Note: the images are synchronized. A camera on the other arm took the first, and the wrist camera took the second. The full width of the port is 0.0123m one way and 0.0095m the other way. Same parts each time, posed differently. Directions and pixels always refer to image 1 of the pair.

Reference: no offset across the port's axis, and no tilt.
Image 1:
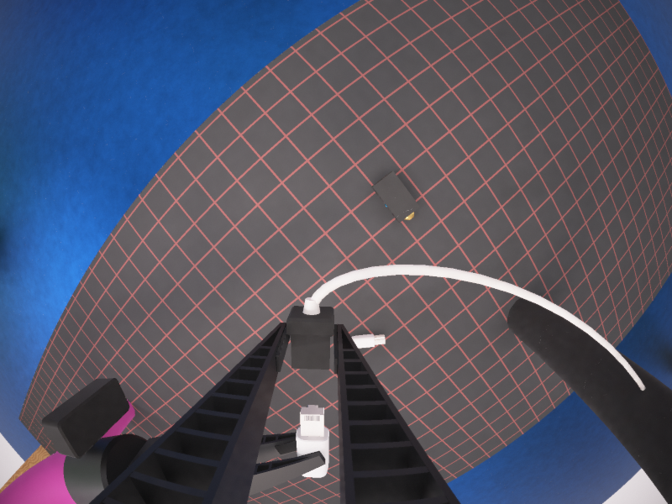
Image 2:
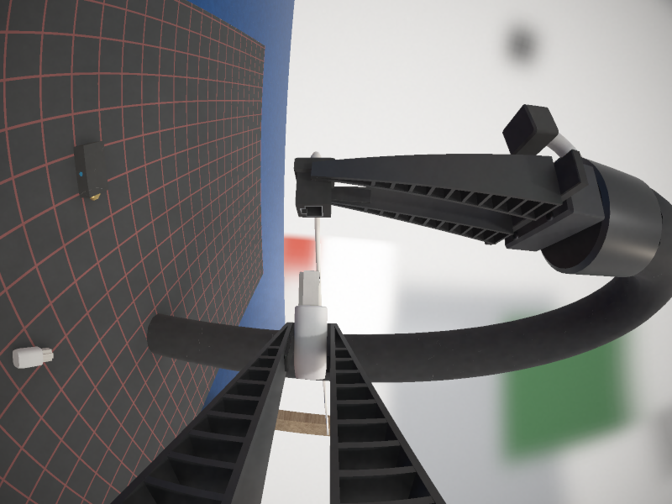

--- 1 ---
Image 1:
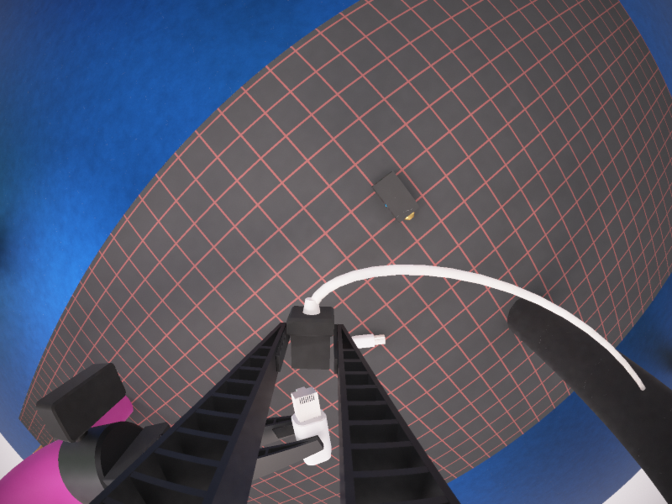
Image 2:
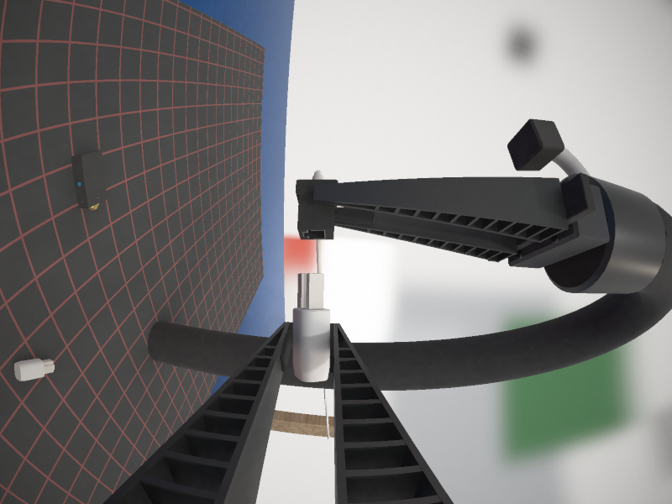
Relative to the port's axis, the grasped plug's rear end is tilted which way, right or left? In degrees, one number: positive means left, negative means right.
-7
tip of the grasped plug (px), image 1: [303, 392]
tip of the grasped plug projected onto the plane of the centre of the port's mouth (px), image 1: [303, 359]
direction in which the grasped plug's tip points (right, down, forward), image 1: [-0.11, -0.99, -0.13]

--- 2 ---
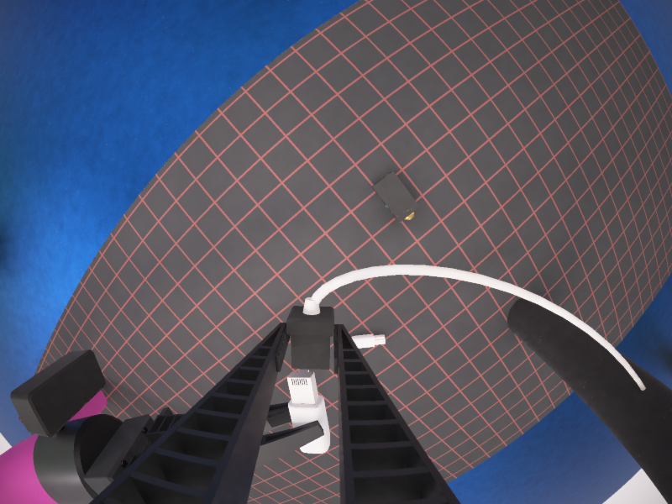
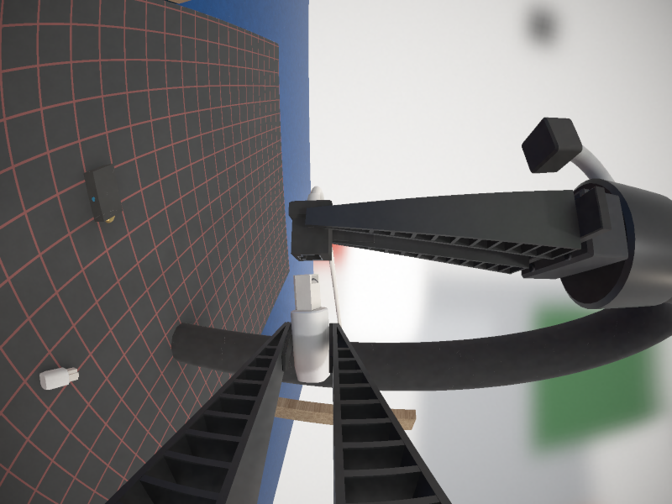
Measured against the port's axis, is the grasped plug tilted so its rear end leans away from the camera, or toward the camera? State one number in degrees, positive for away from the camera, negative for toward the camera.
-4
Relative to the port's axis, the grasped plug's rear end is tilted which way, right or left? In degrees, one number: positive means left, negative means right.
-8
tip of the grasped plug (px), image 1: [300, 374]
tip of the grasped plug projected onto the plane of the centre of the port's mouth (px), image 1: [300, 359]
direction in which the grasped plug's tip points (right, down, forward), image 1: [-0.13, -0.99, -0.08]

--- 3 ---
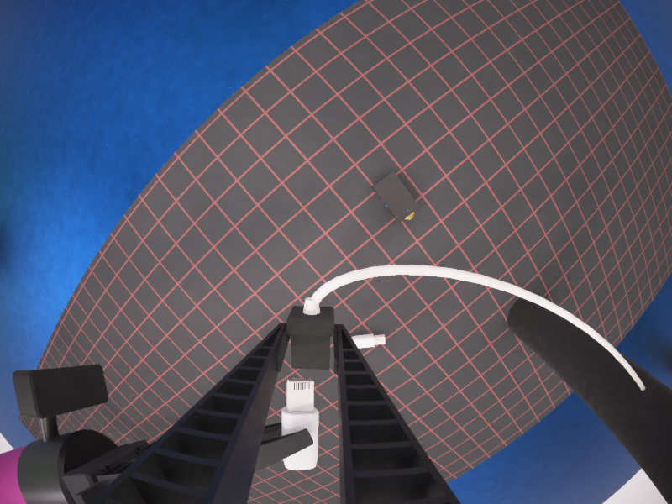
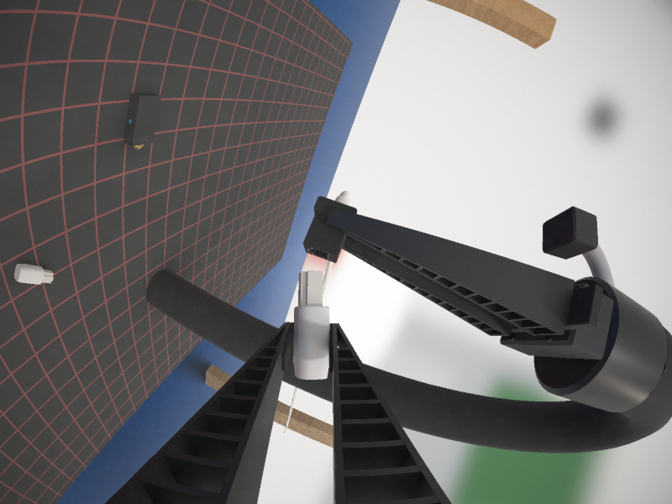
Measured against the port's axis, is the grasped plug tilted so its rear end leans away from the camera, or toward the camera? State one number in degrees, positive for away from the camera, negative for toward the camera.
-20
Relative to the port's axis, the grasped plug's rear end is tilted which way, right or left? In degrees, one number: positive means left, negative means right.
2
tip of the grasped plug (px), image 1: [300, 380]
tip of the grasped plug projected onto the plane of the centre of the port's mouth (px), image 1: [299, 360]
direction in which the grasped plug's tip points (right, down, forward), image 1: [0.02, -0.98, 0.22]

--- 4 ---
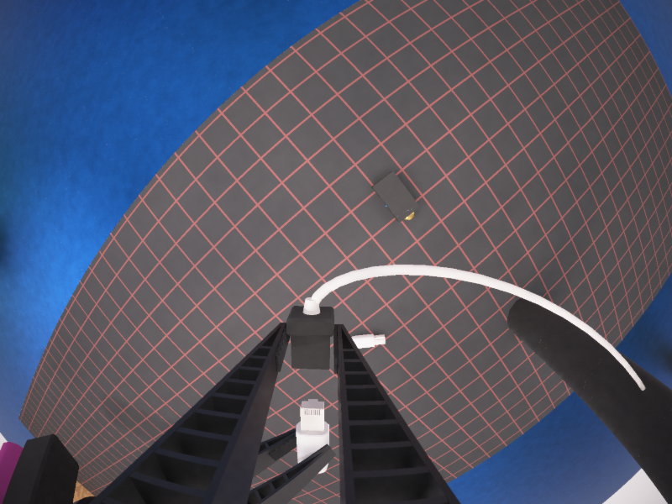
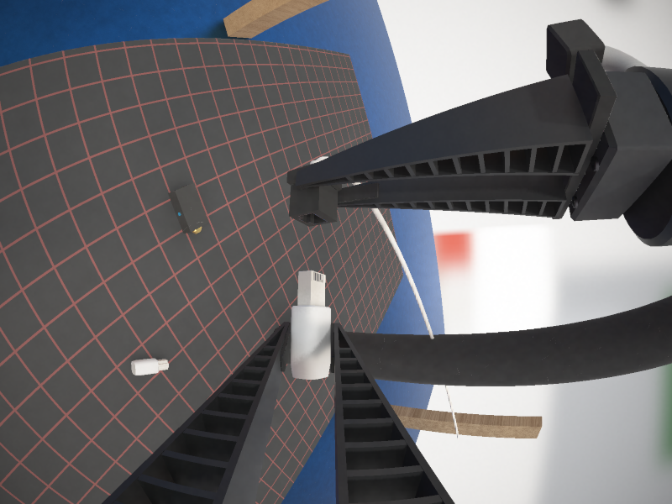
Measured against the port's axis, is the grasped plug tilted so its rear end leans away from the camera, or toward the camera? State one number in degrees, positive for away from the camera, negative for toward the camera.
0
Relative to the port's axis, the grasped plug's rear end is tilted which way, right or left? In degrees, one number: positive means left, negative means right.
0
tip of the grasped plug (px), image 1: [312, 404]
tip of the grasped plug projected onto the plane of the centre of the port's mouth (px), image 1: [312, 360]
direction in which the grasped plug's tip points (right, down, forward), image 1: [0.02, -0.99, -0.12]
